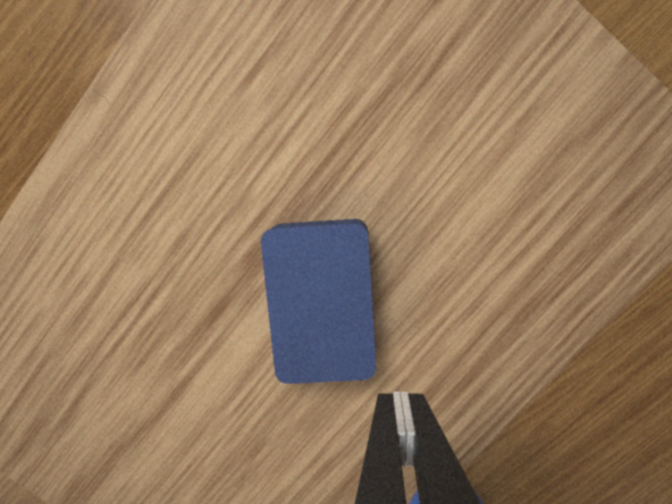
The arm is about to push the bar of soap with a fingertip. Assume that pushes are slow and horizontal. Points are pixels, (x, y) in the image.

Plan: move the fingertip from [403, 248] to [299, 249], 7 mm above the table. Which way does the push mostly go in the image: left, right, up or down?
left

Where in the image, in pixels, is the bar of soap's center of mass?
[322, 300]

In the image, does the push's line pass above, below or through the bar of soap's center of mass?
Above it

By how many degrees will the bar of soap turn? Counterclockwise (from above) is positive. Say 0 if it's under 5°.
42
